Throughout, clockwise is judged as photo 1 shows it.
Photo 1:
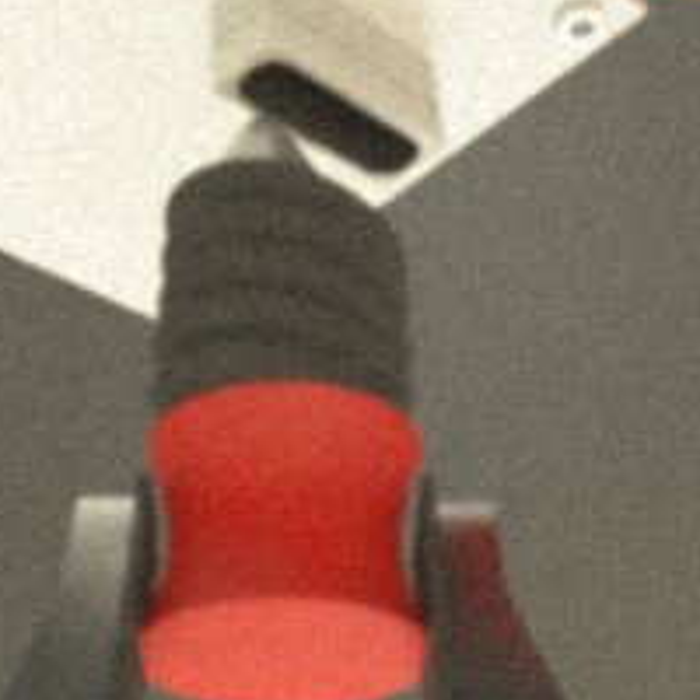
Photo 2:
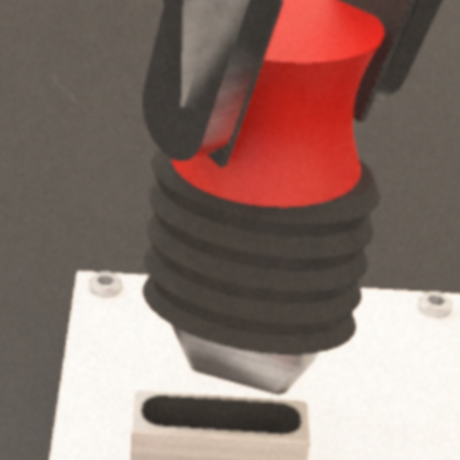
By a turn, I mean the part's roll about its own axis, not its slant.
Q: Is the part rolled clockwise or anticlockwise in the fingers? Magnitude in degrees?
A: Anticlockwise, 29.0 deg
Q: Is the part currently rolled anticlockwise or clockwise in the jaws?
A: Anticlockwise
